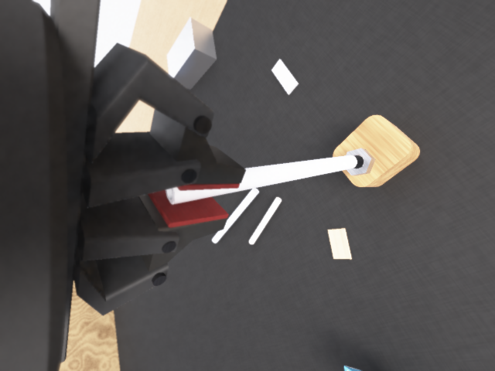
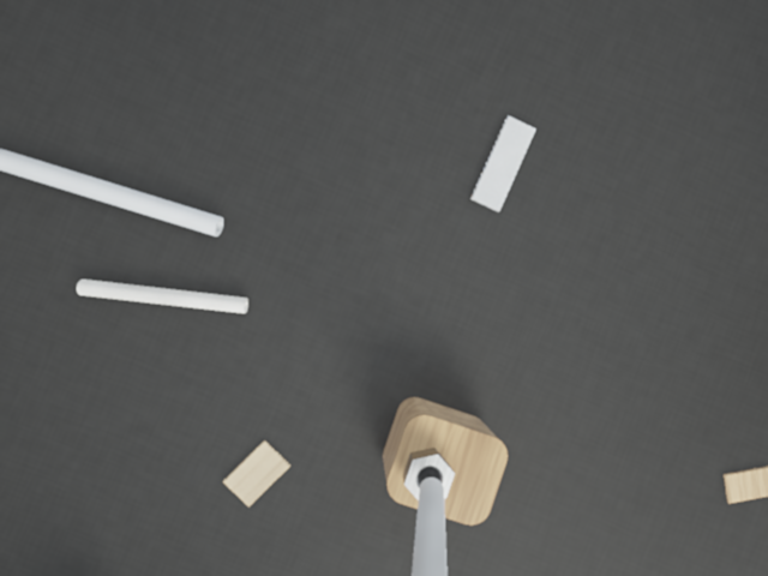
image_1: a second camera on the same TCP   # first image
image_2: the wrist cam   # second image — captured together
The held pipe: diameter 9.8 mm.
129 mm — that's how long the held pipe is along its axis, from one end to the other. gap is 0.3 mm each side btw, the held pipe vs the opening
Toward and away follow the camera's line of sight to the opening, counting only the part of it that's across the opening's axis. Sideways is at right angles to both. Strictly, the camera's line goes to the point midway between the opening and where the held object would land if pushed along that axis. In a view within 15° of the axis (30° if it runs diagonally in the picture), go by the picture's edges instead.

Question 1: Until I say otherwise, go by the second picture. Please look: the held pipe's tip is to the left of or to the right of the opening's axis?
left

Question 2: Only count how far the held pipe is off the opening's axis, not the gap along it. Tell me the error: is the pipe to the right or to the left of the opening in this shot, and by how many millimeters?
To the left, 0.8 millimeters

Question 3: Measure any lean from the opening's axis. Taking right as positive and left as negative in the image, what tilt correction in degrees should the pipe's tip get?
-10°

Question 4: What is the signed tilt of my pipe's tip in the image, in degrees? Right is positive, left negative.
10°

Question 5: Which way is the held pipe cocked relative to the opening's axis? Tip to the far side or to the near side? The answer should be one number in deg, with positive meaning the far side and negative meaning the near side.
4
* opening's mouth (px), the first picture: (356, 161)
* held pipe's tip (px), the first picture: (350, 161)
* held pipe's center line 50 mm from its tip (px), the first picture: (307, 168)
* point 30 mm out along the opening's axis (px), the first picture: (338, 158)
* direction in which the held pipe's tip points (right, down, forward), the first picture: [0.78, -0.13, 0.62]
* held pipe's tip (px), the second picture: (431, 489)
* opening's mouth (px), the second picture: (429, 479)
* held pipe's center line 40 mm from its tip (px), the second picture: (430, 547)
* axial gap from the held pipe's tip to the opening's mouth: 9.9 mm
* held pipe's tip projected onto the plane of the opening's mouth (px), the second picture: (427, 479)
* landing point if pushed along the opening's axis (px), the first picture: (355, 162)
